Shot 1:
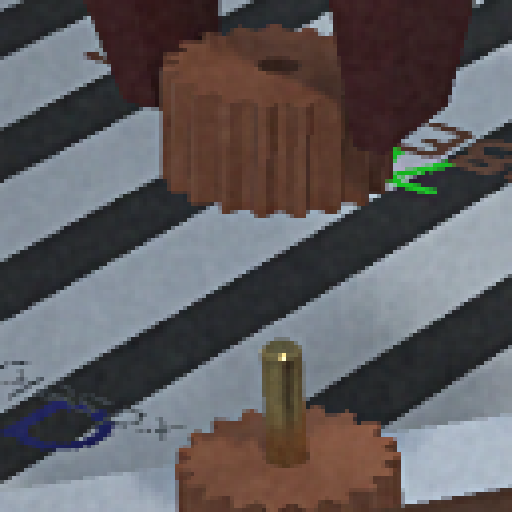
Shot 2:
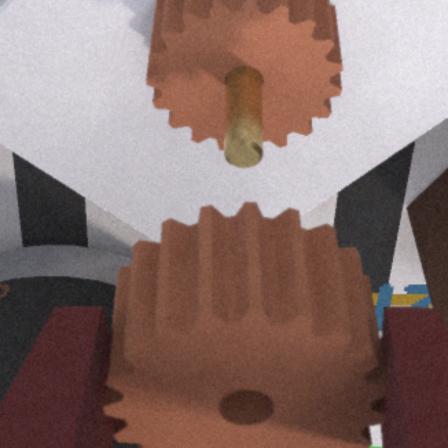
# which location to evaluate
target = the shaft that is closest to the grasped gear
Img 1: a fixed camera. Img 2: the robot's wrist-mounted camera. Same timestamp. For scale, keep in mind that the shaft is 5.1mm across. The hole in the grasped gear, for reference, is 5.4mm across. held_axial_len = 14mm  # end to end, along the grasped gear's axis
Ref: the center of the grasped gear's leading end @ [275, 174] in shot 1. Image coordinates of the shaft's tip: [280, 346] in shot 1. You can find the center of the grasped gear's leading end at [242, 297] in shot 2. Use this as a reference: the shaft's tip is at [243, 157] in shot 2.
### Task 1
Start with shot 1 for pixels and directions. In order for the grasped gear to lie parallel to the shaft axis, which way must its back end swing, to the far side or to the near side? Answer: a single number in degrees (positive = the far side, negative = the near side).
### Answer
-2.4
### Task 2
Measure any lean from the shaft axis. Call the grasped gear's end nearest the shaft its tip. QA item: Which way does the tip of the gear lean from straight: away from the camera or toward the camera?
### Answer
The tip leans 2.4° toward the camera.
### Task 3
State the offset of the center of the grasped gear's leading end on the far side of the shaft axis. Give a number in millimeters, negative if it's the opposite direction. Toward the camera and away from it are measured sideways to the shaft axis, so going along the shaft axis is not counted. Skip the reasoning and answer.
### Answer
+0.8
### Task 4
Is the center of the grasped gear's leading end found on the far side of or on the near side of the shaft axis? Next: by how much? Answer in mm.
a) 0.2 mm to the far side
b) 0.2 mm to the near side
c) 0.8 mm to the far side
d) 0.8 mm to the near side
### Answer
c
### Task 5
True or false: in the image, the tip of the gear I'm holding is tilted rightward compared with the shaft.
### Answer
False
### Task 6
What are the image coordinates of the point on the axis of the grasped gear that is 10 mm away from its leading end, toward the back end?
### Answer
[277, 96]
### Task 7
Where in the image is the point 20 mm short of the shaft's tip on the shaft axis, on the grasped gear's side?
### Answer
[272, 198]
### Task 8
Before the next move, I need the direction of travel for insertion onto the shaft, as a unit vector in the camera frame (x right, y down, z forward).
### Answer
[0.10, 0.91, 0.40]
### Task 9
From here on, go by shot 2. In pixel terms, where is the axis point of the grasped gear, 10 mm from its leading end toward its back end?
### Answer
[245, 373]
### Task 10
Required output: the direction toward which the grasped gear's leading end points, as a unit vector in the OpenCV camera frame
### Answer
[0.01, -0.54, 0.84]
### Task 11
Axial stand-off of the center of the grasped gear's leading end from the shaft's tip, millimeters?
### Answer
22.8 mm
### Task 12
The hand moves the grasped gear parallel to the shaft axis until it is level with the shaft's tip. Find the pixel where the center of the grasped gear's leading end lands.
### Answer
[243, 151]
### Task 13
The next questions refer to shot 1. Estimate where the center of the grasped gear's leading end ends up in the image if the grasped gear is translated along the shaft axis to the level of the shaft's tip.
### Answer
[285, 343]
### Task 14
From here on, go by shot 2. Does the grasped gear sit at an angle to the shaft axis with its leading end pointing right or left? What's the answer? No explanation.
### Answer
left
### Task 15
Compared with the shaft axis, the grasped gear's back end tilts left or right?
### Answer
right
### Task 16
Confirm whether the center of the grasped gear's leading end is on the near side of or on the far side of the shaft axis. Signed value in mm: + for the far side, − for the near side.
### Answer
-1.0
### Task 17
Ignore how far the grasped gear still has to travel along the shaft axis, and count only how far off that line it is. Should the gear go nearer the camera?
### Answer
No
